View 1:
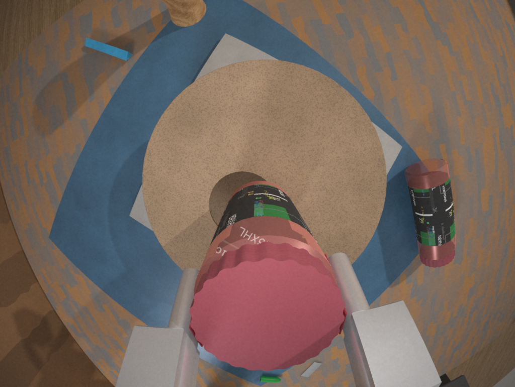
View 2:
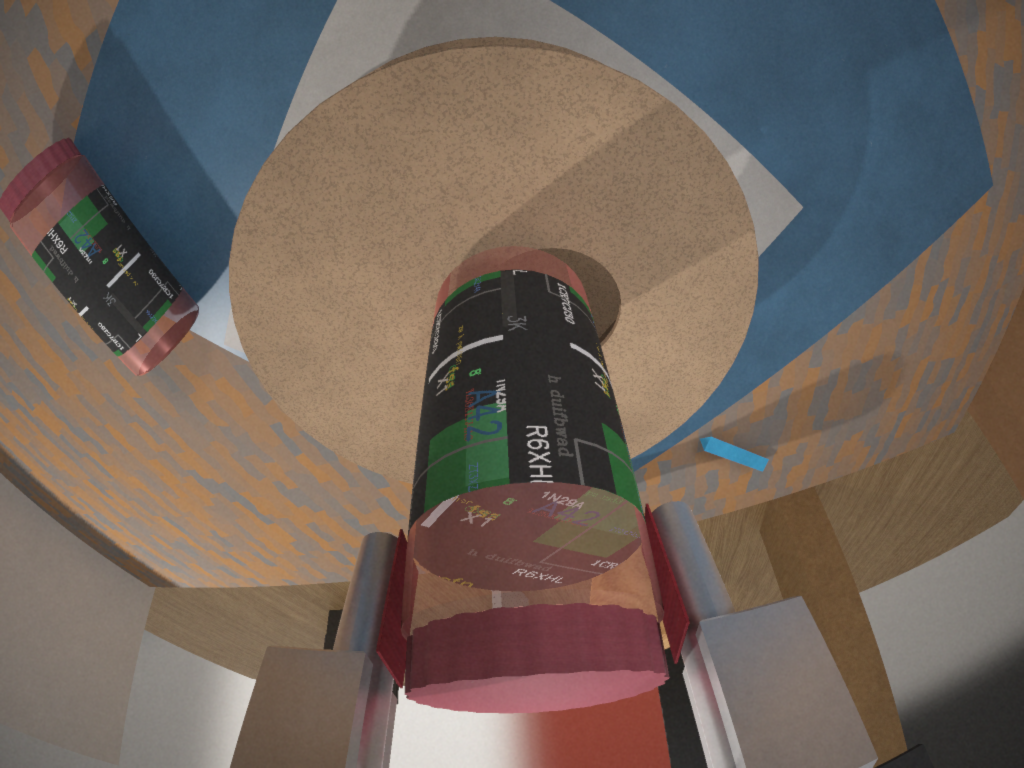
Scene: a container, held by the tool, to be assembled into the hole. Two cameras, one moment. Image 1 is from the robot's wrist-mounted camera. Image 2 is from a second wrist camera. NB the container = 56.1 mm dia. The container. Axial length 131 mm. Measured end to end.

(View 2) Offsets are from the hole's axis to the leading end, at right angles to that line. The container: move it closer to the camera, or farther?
Farther
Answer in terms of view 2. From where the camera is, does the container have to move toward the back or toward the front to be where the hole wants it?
back
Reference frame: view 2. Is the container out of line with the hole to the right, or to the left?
left
